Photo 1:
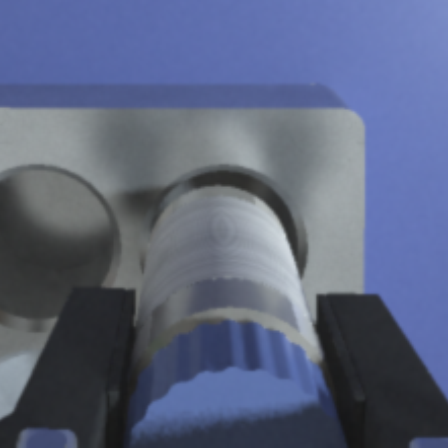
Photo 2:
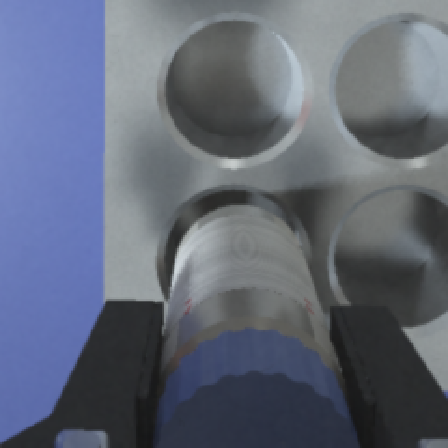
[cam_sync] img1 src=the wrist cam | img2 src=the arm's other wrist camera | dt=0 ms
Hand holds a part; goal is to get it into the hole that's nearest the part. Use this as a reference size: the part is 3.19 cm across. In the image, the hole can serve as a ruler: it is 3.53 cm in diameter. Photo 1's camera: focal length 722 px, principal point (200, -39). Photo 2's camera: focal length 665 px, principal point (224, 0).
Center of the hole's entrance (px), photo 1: (223, 248)
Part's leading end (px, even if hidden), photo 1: (217, 252)
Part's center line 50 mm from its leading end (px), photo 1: (228, 383)
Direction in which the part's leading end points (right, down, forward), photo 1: [-0.01, -0.01, 1.00]
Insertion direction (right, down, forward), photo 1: [-0.01, -0.02, 1.00]
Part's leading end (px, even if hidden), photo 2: (239, 266)
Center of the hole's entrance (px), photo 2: (233, 262)
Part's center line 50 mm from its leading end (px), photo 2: (249, 386)
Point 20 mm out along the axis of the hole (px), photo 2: (236, 298)
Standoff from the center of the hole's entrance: 2.3 mm
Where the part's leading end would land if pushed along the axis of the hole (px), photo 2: (239, 262)
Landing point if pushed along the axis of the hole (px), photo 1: (217, 248)
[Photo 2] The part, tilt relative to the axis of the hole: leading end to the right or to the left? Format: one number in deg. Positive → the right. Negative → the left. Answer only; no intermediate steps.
0
